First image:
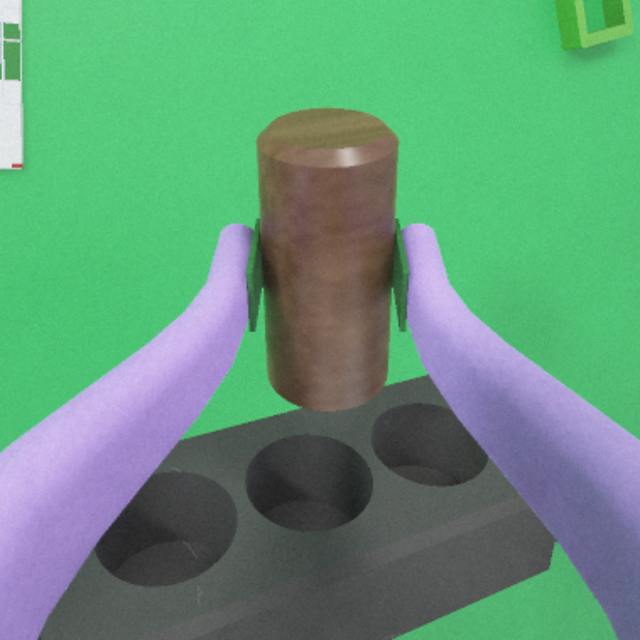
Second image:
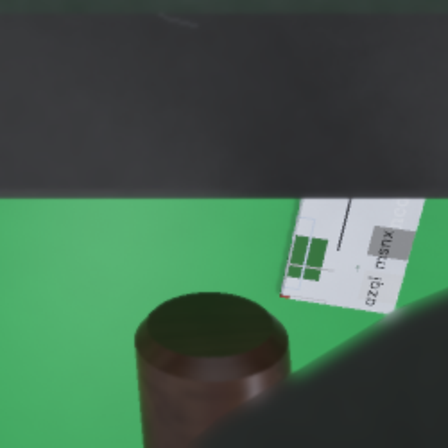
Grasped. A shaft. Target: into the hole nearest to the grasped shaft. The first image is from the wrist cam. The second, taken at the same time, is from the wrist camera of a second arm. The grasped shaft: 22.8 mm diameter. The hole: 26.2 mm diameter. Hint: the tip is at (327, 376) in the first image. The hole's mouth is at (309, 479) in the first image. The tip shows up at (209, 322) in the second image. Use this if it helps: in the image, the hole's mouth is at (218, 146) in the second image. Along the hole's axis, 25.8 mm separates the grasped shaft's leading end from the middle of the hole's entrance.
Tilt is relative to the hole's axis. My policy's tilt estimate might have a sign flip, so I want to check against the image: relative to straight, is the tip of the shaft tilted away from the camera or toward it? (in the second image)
The tip is tilted away from the camera.

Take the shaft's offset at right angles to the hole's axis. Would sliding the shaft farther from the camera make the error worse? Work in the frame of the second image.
No

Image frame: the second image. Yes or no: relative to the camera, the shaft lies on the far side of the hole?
No
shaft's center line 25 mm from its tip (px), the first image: (327, 262)
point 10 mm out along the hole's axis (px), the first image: (311, 439)
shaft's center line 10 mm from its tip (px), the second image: (215, 390)
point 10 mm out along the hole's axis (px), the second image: (218, 212)
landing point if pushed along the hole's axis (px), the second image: (209, 150)
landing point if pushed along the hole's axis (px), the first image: (320, 482)

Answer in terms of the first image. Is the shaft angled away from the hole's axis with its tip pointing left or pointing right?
right
